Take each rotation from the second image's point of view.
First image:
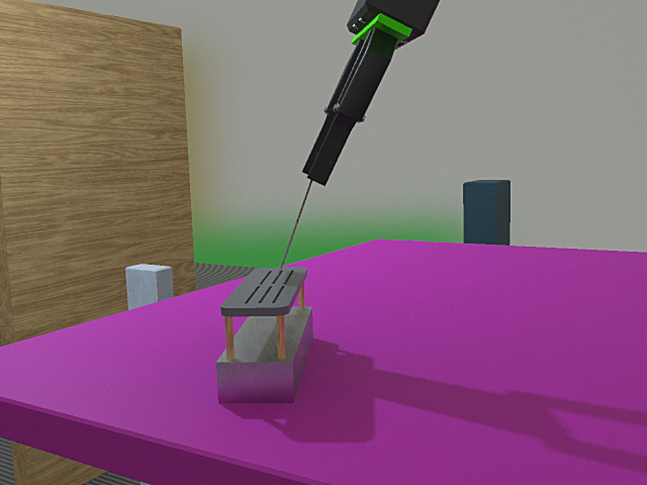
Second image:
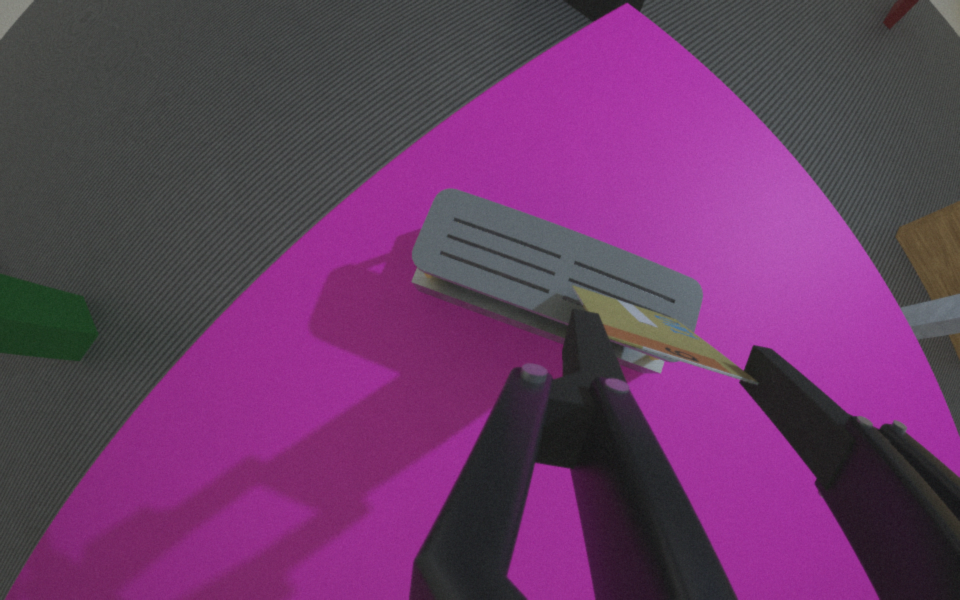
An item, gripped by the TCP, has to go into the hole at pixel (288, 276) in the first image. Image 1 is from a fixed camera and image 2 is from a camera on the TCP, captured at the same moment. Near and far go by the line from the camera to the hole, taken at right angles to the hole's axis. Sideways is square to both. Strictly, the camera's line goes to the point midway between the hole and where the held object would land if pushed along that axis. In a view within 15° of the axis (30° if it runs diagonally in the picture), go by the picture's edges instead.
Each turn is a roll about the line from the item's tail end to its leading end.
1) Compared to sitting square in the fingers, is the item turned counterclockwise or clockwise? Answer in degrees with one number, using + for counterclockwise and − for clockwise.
-6

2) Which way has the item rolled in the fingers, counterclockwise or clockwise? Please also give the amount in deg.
Clockwise, 6°
